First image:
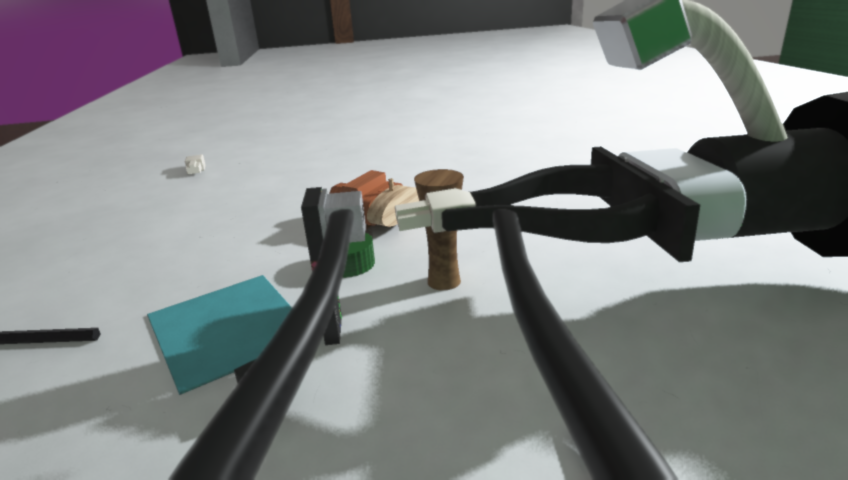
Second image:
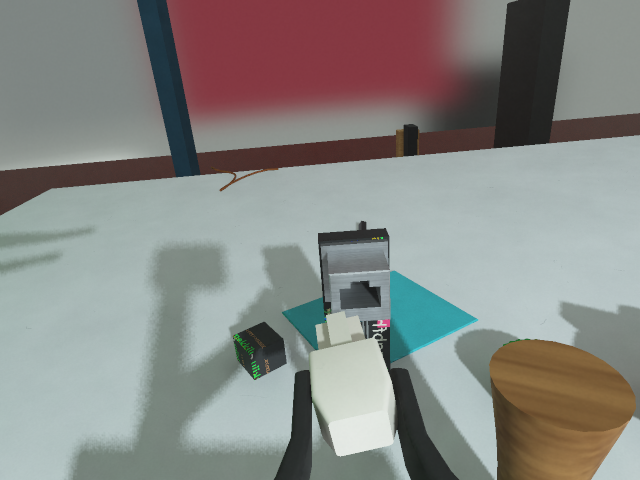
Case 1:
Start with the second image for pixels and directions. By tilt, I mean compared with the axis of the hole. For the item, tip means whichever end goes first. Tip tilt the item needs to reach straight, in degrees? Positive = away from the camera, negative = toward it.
-2.7°
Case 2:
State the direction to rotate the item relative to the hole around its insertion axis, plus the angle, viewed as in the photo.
clockwise, 7.8°
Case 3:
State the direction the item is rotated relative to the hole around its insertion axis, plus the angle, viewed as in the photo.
counterclockwise, 7.8°
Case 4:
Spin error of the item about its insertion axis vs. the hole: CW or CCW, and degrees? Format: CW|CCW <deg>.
CCW 7.8
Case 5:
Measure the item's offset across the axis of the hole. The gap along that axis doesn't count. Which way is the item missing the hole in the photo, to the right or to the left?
It's missing it to the left.
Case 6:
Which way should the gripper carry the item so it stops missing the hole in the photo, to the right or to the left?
It should carry it to the right.
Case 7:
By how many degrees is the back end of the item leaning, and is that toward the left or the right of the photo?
4.1°, toward the right.
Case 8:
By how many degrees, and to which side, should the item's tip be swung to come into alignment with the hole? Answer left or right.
4.1 degrees, right
